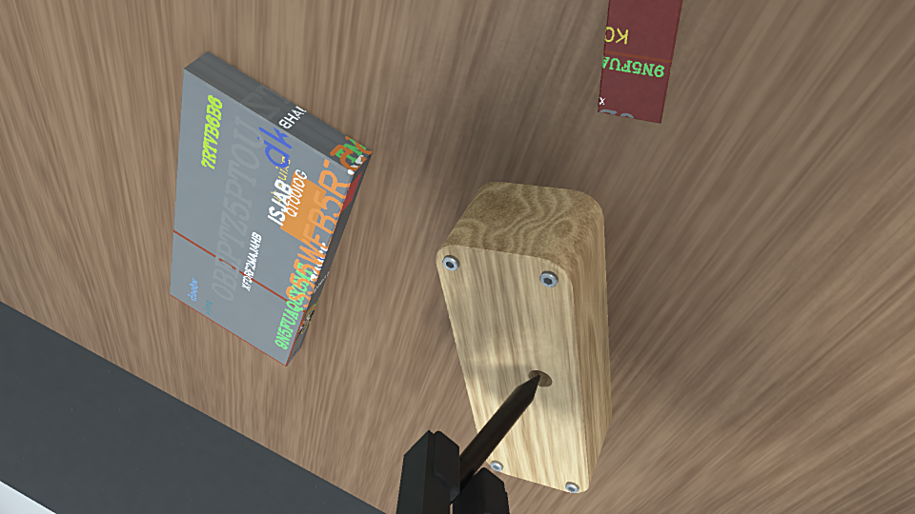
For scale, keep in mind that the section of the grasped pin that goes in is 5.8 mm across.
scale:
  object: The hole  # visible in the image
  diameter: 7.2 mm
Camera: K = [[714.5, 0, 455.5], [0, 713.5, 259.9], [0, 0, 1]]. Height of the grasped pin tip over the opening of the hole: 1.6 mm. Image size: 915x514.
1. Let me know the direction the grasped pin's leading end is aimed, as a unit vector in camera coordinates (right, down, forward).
[0.55, -0.48, 0.68]
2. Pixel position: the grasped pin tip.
(539, 375)
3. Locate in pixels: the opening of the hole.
(540, 378)
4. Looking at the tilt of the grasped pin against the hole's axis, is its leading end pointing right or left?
right
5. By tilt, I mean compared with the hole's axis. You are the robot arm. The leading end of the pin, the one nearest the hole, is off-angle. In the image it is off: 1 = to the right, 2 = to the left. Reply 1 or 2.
1
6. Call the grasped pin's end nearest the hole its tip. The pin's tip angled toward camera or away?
away
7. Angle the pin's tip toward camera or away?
toward
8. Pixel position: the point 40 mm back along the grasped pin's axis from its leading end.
(461, 471)
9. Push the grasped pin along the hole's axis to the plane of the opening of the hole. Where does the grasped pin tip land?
(541, 371)
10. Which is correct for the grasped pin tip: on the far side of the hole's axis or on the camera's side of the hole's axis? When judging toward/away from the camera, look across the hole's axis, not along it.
camera's side
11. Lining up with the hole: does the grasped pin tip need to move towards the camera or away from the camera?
away
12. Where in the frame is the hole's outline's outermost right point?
(551, 383)
